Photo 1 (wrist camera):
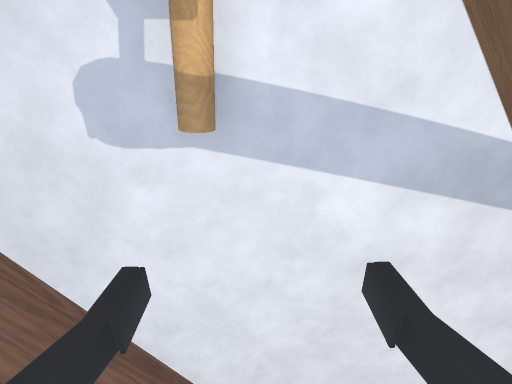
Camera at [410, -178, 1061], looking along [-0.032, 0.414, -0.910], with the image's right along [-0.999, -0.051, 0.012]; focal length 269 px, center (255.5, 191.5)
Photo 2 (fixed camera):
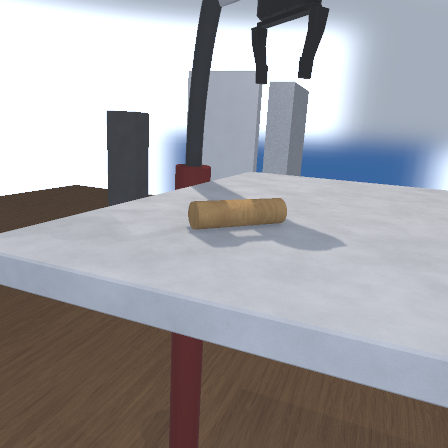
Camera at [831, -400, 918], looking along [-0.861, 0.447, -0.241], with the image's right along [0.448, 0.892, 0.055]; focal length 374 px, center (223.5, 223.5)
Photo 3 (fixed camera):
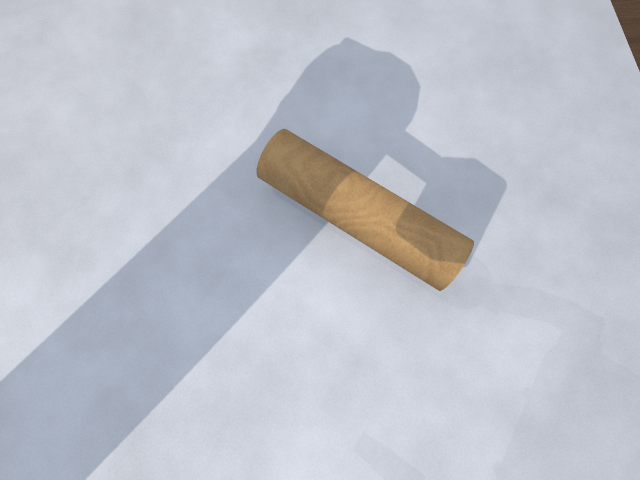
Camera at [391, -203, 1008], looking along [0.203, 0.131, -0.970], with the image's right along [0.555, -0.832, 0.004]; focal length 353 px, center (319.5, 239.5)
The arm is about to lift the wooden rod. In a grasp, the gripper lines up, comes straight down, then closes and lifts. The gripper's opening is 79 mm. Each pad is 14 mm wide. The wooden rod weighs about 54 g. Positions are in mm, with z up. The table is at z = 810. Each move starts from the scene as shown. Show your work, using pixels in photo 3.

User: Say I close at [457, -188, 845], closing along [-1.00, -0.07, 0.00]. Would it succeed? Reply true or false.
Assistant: Open fingertips: [327, 263] and [403, 132]
Their height above the table: 35 mm
Way in: clear.
Between the pads: nothing. They close 4 mm short of it.
Answer: false

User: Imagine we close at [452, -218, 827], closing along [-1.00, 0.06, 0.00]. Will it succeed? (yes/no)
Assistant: Open fingertips: [364, 305] and [447, 188]
Their height above the table: 17 mm
Way in: clear.
The fingers overlap it by 14 mm from their tips.
Width at the pads: 31 mm
Once gripped, the pads press on it about 10° from head-on.
Weight: about 54 g
Center of mass: [360, 207], 32 mm horizontally from the middle of where it's gripped
The pads can hold that.
Answer: yes

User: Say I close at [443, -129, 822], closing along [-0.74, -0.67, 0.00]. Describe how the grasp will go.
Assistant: Open fingertips: [254, 113] and [268, 240]
Their height above the table: 12 mm
Way in: clear.
The fingers overlap it by 18 mm from their tips.
They meet a corner or a slope.
That's too steep for friction to hold.
Answer: It slips out as the fingers close.

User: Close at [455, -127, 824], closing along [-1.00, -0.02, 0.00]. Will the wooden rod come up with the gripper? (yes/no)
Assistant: Open fingertips: [230, 210] and [309, 103]
Their height above the table: 14 mm
Way in: clear.
The fingers overlap it by 17 mm from their tips.
Width at the pads: 31 mm
Once gripped, the pads press on it head-on.
Weight: about 54 g
Center of mass: [360, 207], 57 mm horizontally from the middle of where it's gripped
The pads can hold that.
Answer: yes

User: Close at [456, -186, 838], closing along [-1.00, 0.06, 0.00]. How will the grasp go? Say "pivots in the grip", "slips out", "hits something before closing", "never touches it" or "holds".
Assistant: Open fingertips: [314, 259] and [404, 143]
Their height above the table: 28 mm
Way in: clear.
The fingers overlap it by 3 mm from their tips.
They meet a corner or a slope.
That's too steep for friction to hold.
Answer: slips out

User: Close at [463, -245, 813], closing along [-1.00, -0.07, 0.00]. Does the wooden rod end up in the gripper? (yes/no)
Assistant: Open fingertips: [420, 323] and [479, 203]
Their height above the table: 3 mm
Way in: clear.
The fingers overlap it by 29 mm from their tips.
Width at the pads: 31 mm
Once gripped, the pads press on it head-on.
Weight: about 54 g
Center of mass: [360, 207], 57 mm horizontally from the middle of where it's gripped
The pads can hold that.
Answer: yes
